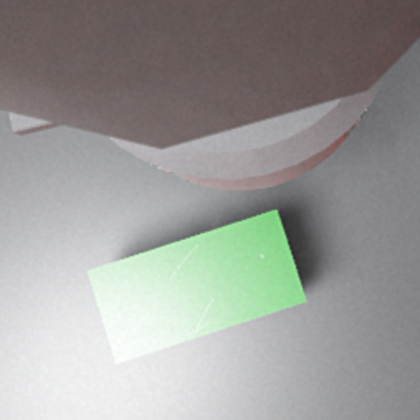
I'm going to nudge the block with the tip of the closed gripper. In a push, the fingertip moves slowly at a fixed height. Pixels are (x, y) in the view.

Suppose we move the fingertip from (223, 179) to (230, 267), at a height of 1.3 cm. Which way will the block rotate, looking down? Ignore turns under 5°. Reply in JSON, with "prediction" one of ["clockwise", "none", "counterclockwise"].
{"prediction": "clockwise"}
